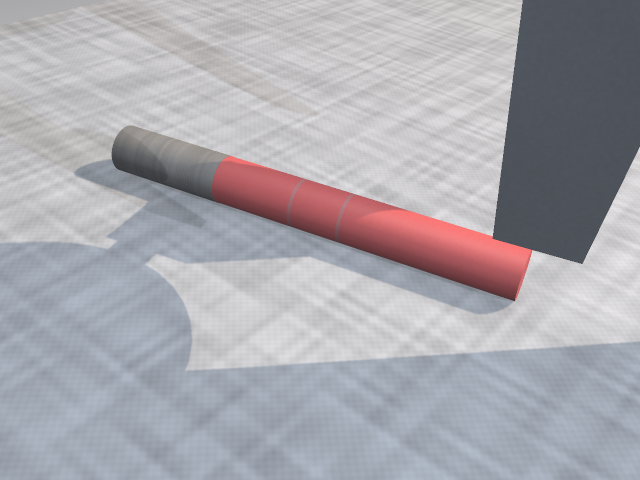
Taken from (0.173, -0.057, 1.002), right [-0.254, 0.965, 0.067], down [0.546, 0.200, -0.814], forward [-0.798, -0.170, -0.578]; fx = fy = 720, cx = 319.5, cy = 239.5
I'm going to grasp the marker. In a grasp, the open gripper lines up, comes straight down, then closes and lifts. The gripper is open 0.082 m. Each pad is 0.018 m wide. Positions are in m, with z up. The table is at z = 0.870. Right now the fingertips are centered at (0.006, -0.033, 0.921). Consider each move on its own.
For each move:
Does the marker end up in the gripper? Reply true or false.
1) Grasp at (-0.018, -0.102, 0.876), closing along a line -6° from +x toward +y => true
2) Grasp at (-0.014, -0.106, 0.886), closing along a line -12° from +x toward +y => false
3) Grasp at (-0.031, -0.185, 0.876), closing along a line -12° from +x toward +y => false
